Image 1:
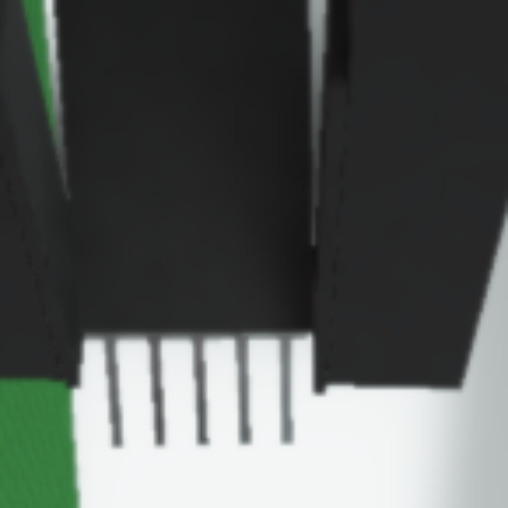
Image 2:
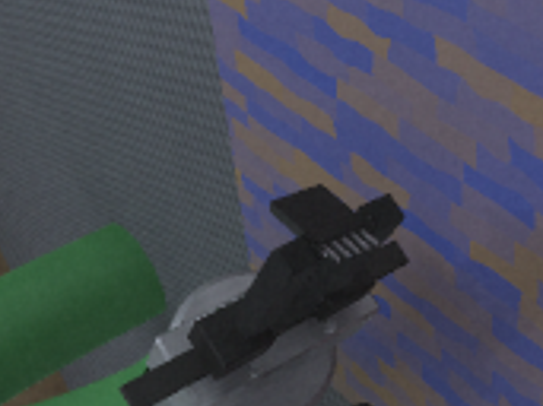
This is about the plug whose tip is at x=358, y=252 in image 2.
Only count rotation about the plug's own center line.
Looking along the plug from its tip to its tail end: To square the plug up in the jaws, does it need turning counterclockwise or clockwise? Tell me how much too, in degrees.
Counterclockwise, 5.2°
